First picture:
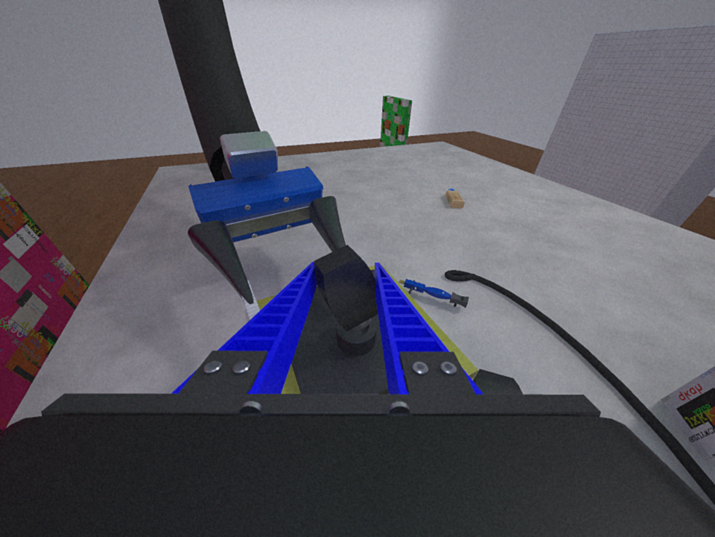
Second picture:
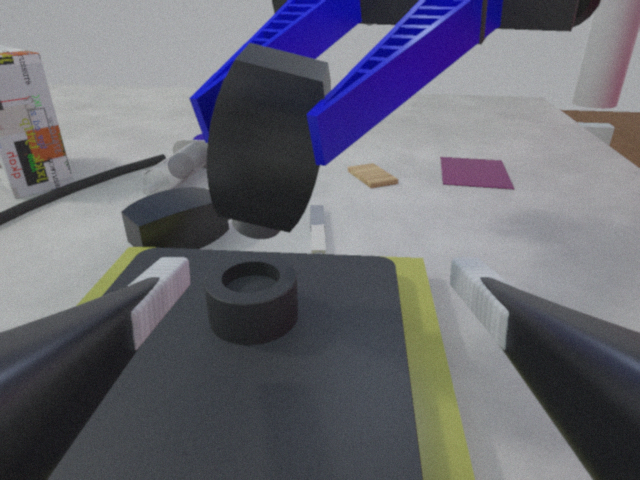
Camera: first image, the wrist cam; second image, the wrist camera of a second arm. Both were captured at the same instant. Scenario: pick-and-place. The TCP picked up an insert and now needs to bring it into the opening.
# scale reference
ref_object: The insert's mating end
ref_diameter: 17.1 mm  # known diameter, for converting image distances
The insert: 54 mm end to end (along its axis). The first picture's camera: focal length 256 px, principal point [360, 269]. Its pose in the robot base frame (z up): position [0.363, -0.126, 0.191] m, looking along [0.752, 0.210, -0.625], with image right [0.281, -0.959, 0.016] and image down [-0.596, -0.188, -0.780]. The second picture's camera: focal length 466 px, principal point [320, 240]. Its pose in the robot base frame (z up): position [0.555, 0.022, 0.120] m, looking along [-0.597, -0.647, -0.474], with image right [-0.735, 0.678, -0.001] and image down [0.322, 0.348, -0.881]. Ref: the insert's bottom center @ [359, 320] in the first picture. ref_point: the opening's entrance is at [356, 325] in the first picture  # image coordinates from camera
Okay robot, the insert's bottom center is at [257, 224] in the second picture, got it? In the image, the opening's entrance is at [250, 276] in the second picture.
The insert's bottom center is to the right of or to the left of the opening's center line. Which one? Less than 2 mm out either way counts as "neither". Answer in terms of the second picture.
right

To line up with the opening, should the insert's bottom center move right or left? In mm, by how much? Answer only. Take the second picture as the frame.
3.4 mm left

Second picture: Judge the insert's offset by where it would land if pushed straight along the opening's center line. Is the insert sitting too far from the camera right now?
Yes

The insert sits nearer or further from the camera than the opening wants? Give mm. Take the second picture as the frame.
Further, 7.4 mm.

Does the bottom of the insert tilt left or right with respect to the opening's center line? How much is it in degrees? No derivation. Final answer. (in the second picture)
11° left

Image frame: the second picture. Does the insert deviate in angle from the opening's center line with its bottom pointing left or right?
left

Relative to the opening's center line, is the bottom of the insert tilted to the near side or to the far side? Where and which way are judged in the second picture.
far side

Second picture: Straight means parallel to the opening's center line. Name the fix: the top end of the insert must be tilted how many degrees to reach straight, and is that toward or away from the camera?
11 degrees away from the camera
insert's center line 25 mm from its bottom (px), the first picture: [349, 294]
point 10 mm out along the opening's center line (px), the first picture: [356, 316]
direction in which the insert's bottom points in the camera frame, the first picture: [0.24, 0.77, 0.59]
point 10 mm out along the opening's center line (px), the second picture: [248, 250]
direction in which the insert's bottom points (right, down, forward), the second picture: [-0.21, 0.78, 0.59]
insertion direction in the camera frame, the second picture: [0.00, 0.88, 0.47]
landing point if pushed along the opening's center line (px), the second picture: [259, 264]
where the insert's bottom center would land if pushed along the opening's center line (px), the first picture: [359, 334]

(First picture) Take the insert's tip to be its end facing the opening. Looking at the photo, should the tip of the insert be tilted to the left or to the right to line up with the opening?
To the left.

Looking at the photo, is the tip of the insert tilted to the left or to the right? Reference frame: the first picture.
To the right.
